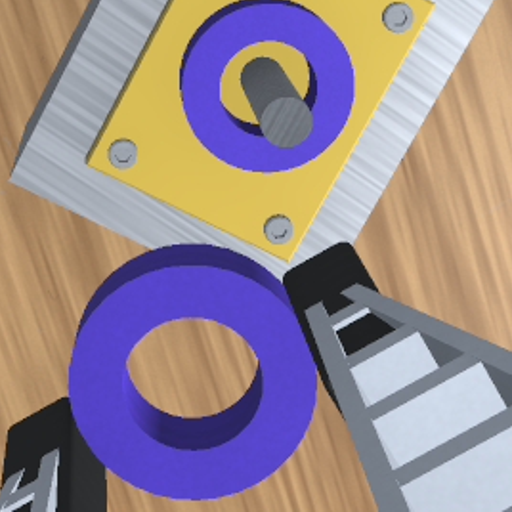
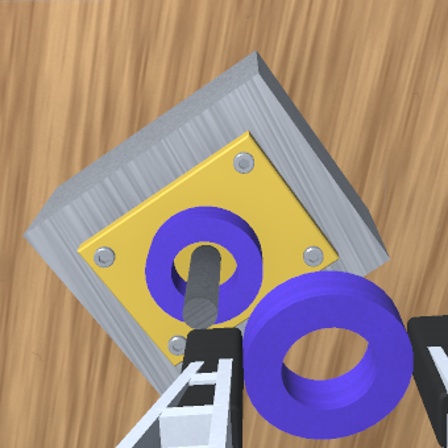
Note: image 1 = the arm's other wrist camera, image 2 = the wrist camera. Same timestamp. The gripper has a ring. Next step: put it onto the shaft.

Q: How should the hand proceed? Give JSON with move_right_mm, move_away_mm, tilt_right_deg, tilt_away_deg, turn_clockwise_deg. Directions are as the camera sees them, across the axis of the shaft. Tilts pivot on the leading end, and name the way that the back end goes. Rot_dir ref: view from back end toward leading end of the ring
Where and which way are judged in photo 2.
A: {"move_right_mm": -26.4, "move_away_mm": 11.4, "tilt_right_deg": -1, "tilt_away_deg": -4, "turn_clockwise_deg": 0}
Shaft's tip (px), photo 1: (286, 122)
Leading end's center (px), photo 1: (191, 355)
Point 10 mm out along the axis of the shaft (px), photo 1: (296, 139)
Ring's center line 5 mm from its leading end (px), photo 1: (192, 371)
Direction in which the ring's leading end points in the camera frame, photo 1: [0.02, -0.15, 0.99]
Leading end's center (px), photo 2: (323, 341)
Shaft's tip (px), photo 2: (200, 314)
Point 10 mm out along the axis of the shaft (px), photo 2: (197, 335)
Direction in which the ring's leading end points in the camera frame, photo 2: [-0.10, -0.32, 0.94]
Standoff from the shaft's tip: 35.2 mm
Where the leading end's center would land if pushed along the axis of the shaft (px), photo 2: (308, 265)
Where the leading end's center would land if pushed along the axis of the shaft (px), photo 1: (178, 257)
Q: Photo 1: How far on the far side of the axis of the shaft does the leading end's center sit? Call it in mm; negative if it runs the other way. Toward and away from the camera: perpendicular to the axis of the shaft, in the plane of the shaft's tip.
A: 16.9
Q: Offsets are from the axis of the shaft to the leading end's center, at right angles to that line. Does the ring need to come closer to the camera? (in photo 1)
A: Yes.
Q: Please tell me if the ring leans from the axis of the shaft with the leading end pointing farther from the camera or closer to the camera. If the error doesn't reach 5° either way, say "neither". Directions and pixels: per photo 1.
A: neither
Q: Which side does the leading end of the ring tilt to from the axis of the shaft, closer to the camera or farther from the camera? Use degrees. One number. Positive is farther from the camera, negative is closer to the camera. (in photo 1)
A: 4
